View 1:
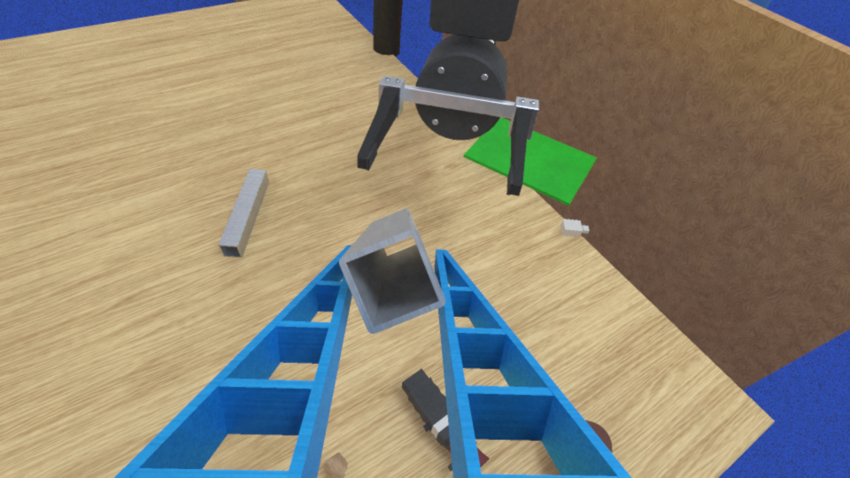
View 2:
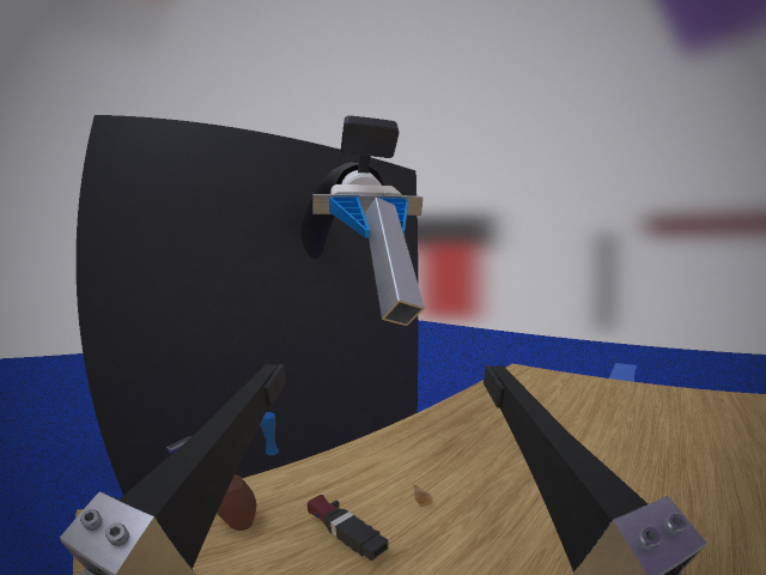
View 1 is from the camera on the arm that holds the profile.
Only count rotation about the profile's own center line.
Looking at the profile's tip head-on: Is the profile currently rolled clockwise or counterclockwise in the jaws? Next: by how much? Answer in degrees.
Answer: clockwise, 25 degrees
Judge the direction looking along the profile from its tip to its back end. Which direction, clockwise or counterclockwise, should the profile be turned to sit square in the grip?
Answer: counterclockwise
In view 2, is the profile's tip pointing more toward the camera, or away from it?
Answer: toward
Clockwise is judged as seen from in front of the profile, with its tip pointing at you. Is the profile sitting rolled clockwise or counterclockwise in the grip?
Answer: clockwise
